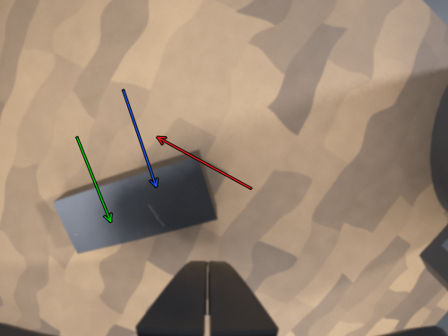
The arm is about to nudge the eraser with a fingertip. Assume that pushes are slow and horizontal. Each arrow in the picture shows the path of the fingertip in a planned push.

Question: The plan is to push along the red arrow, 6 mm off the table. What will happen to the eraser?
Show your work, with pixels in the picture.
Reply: The push goes from [250, 188] to [157, 137].
In the picture, it goes mostly left.
The center of mass is at [133, 204].
The push's line passes above the center of mass.
Pushing left, above the center of mass, turns it counterclockwise.
Answer: It slides, and turns counterclockwise by about 35° (seen from above).
